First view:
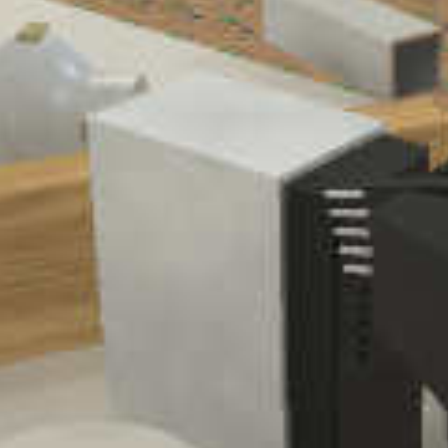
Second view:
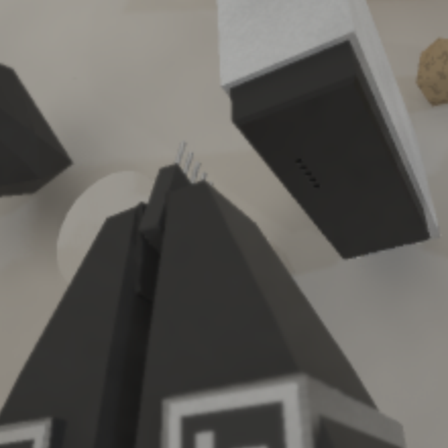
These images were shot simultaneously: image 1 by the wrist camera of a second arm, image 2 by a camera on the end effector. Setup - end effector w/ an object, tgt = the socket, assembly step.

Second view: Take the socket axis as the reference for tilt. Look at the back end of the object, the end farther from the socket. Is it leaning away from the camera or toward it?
Toward it

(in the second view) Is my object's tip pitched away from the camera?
Yes.

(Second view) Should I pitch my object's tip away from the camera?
No.

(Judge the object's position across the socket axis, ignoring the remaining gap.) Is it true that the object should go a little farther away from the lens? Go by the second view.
Yes

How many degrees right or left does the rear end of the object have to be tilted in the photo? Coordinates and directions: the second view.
9.8° right.

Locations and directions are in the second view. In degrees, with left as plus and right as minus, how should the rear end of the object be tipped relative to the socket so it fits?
-9.8°

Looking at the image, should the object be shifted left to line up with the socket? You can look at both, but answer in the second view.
No

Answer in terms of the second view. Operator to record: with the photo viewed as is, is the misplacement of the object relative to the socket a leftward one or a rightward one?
Leftward
